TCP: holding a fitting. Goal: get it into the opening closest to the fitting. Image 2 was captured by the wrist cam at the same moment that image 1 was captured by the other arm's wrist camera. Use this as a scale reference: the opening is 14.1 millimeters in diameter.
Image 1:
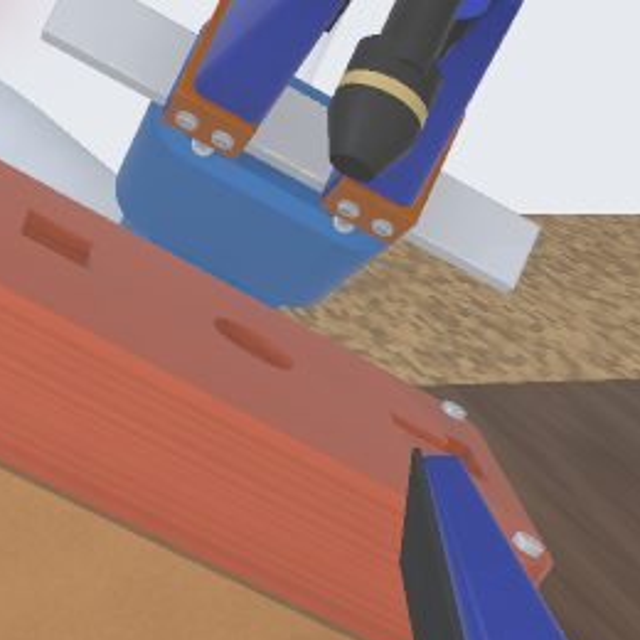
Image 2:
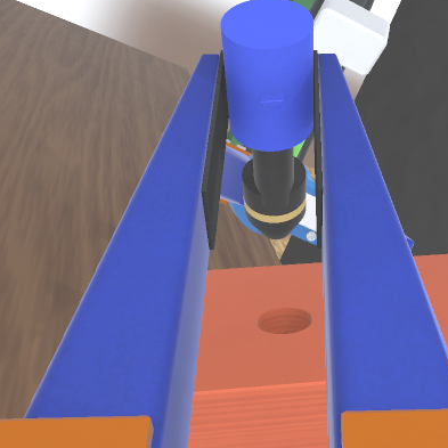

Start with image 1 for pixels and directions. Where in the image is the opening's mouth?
[254, 343]
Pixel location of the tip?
[351, 167]
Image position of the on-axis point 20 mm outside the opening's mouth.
[324, 223]
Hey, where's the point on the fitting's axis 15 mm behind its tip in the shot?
[392, 78]
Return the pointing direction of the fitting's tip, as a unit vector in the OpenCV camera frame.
[-0.41, 0.90, -0.12]
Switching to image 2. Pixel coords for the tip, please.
[276, 227]
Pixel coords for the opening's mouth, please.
[284, 320]
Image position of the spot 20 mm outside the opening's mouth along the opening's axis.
[281, 244]
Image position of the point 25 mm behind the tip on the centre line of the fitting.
[272, 147]
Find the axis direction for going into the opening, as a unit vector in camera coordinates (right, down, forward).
[0.03, 0.98, 0.19]
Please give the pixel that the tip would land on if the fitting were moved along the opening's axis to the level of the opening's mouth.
[281, 338]
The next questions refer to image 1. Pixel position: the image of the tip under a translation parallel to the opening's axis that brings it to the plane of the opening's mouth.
[257, 330]
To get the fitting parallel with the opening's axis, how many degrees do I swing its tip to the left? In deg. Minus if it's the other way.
5
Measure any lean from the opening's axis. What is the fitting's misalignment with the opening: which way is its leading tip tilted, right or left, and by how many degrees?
Right, 5 degrees
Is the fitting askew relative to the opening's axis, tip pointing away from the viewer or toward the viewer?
Toward
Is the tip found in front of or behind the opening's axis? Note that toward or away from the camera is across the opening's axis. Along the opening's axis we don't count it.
Behind
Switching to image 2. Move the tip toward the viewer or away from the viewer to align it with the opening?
Away
